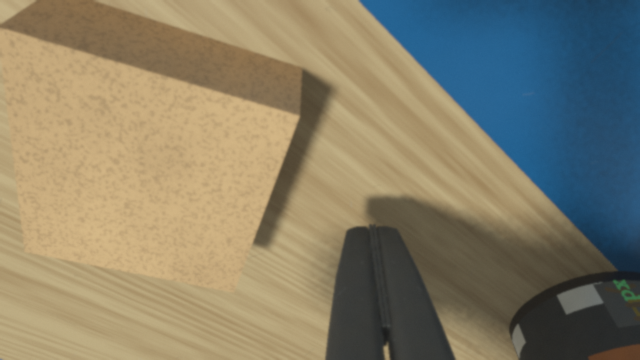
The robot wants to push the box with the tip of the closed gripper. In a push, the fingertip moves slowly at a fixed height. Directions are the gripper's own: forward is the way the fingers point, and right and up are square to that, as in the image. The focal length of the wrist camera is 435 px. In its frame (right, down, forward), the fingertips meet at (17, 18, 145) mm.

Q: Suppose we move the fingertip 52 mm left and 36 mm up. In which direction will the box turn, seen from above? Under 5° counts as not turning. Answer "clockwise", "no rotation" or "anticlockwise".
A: anticlockwise
